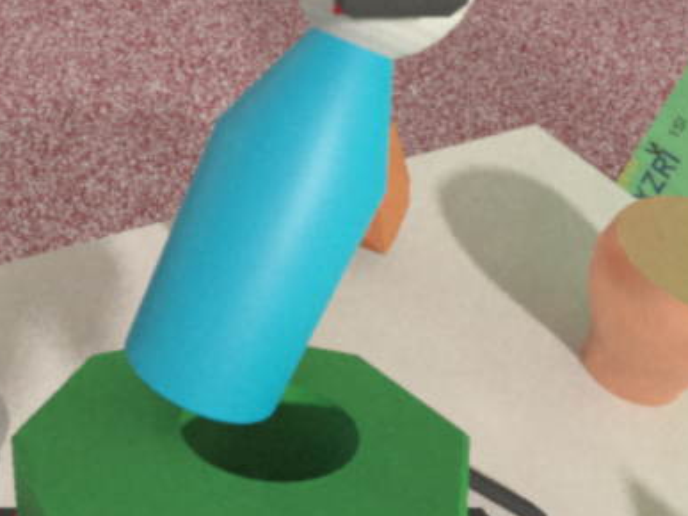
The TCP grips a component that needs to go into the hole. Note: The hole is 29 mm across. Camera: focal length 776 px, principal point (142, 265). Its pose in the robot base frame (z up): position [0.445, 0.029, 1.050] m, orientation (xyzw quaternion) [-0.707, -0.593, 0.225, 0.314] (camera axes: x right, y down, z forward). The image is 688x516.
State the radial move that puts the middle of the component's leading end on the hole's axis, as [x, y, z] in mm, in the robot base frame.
[8.8, 9.2, 3.4]
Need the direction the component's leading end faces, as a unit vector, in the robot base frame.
[0.29, -0.37, -0.88]
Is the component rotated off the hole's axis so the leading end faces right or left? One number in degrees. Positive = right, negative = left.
-20.4
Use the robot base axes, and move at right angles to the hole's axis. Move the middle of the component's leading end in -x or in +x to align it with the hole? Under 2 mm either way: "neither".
+x
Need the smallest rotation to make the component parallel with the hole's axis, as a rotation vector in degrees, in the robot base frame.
[18, -4, 8]
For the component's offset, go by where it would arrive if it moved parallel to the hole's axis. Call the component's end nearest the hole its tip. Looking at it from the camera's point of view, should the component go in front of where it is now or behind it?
front
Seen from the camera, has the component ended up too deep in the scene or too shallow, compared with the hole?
Too deep
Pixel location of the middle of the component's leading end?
(199, 373)
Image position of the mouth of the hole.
(268, 426)
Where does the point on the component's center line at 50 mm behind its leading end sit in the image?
(328, 93)
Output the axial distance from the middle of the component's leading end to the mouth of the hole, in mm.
5.7 mm
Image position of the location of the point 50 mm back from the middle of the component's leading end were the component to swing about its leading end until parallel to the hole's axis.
(208, 71)
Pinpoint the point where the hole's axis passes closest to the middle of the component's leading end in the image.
(270, 396)
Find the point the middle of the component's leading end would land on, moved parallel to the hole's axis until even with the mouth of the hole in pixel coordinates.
(198, 401)
